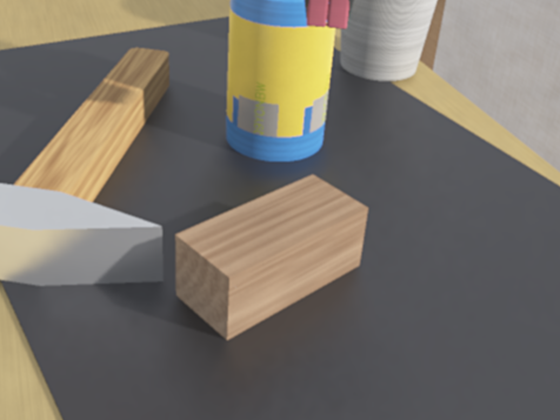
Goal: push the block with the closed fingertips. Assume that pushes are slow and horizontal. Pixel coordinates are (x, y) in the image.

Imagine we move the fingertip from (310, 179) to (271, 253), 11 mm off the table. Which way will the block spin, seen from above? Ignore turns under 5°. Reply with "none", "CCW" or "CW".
CW
